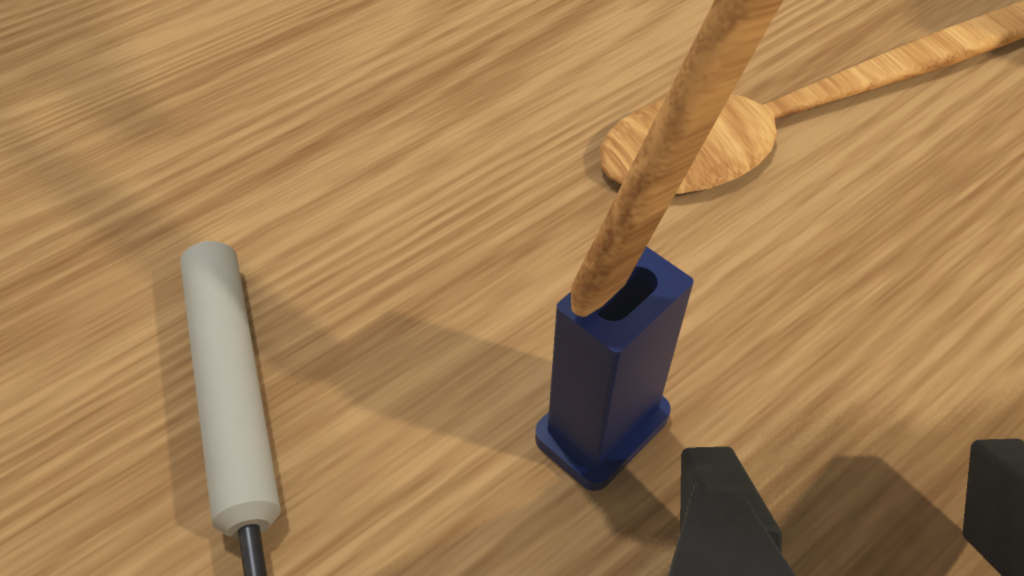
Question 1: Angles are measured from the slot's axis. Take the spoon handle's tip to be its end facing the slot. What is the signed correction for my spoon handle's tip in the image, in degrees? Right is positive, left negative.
16°
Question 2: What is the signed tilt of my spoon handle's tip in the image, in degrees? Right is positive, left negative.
-16°
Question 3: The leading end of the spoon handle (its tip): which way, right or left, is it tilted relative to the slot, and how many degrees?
Left, 16°
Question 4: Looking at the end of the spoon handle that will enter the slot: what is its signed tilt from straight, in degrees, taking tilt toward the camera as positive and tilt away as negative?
14°
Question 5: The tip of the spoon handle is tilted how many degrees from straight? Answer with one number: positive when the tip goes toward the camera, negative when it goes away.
+14°
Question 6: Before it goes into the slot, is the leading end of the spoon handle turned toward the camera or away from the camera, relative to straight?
toward
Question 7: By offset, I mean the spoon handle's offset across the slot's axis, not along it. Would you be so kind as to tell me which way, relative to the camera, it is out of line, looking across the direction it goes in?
Toward the camera
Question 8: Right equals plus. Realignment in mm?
4.9 mm
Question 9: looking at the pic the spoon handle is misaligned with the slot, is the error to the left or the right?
to the left
